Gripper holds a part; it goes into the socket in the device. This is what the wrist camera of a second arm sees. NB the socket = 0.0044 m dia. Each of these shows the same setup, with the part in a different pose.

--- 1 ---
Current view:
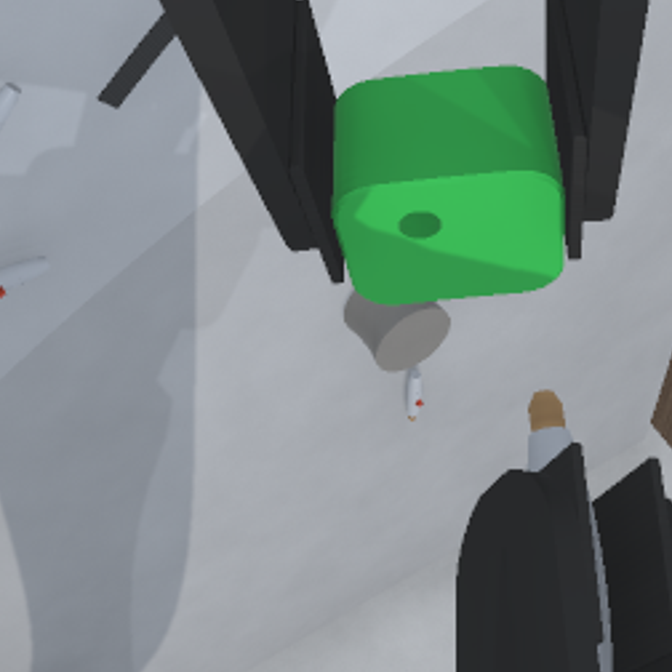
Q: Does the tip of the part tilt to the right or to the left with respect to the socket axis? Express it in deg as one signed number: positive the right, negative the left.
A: -2
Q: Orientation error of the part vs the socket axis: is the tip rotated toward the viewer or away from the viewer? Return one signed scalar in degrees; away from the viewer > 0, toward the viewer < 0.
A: -7
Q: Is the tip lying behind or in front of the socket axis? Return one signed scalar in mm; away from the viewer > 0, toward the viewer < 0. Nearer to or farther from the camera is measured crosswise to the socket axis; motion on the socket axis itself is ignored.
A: +18.9
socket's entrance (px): (420, 225)

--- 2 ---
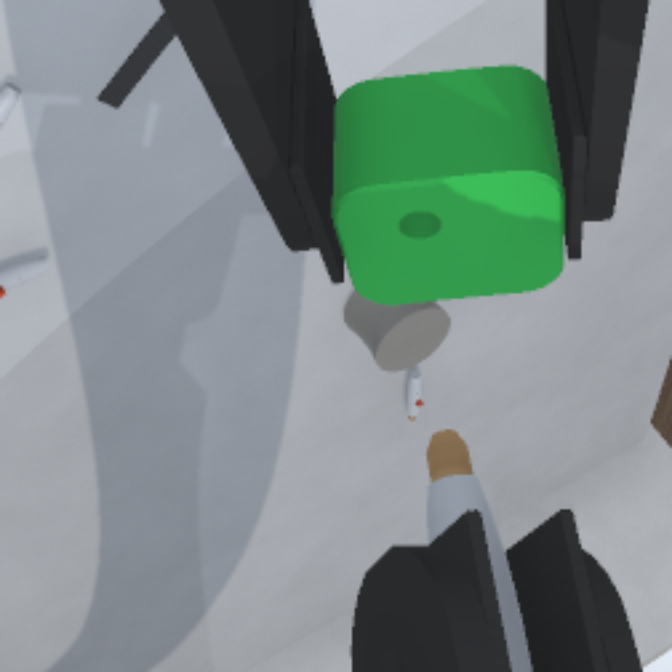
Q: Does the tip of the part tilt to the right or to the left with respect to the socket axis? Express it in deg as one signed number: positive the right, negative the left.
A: -6
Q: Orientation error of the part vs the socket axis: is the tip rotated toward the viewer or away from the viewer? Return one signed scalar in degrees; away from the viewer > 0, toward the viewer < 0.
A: -3
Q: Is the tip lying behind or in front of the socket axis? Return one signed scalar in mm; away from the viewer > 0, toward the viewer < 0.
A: +1.9
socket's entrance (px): (420, 225)

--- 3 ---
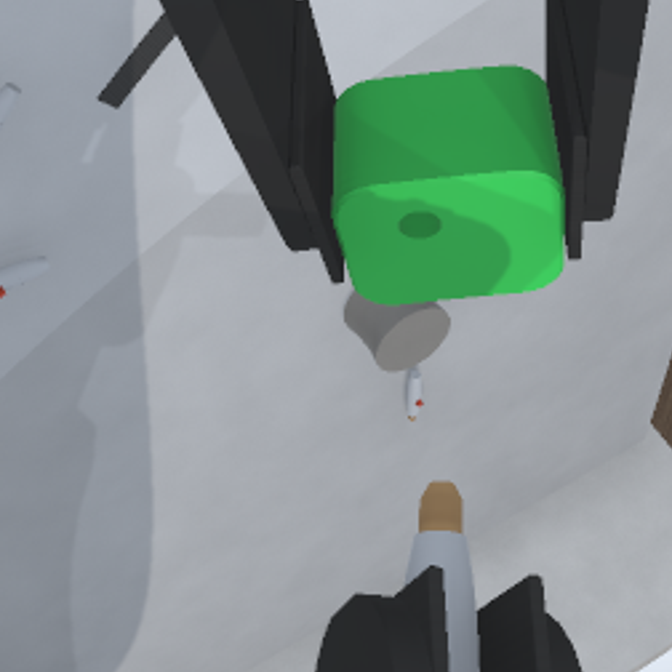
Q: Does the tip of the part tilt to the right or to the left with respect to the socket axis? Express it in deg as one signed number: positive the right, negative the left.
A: +5
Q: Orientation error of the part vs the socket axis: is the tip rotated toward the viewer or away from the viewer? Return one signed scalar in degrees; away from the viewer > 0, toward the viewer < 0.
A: -5
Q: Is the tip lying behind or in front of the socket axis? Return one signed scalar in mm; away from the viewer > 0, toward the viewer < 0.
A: +2.1
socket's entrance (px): (420, 225)

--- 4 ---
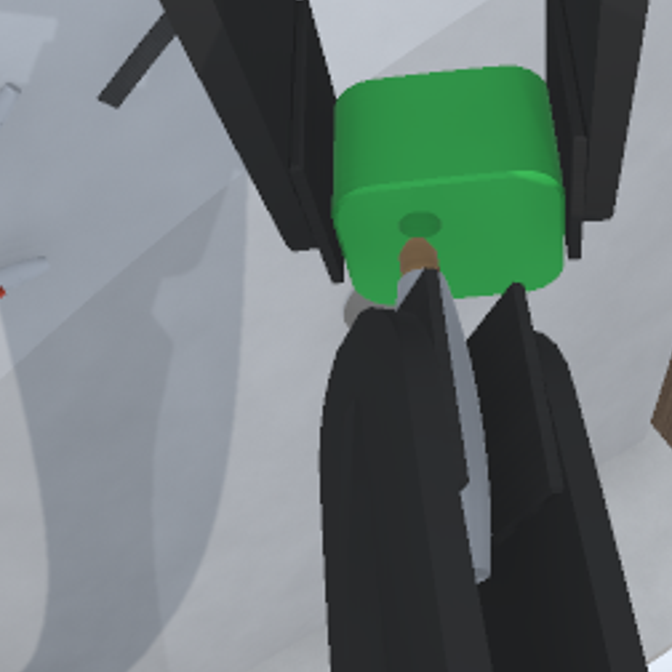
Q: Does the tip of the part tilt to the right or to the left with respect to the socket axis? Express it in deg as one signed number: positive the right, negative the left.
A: -4
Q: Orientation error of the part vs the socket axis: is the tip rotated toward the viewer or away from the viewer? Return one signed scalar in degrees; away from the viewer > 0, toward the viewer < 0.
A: 0
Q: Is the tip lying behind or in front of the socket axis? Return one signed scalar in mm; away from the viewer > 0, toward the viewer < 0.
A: +1.0
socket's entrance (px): (420, 225)

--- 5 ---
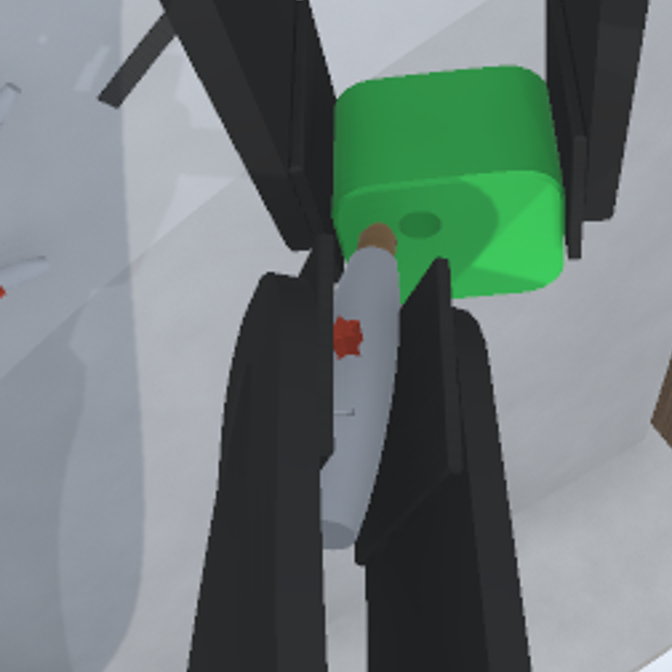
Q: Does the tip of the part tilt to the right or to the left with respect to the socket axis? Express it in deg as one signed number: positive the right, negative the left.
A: +8
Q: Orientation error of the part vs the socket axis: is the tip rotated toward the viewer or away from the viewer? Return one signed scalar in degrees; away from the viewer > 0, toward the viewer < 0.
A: +9
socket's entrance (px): (420, 225)

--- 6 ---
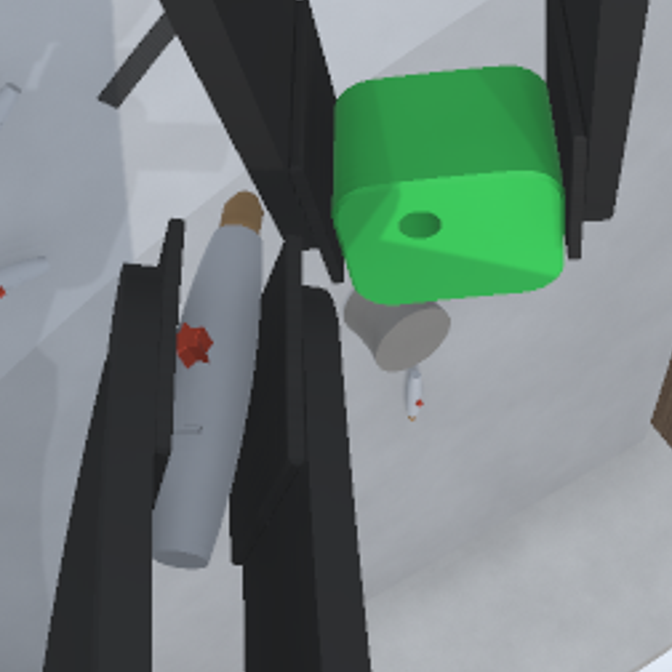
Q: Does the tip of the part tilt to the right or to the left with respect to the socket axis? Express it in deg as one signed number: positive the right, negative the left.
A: +6
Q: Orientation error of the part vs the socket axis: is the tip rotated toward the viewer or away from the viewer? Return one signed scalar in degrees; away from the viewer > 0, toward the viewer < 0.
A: -3
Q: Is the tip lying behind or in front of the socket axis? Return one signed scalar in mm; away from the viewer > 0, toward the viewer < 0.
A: -6.1
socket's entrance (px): (420, 225)

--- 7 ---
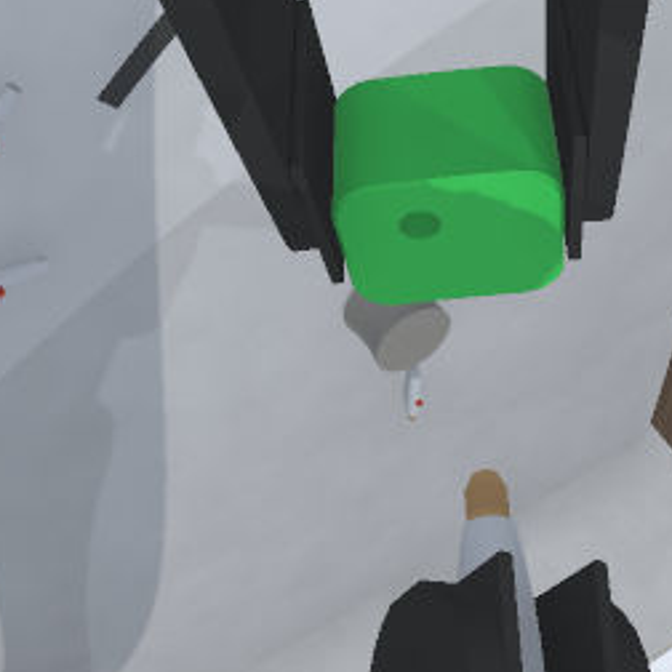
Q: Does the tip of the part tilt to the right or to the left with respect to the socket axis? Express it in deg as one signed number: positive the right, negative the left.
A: 0
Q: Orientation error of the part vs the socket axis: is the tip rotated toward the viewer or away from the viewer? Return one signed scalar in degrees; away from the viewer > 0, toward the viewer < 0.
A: 0
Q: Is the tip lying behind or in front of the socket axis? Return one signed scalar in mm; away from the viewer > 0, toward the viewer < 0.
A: +2.2
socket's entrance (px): (420, 225)
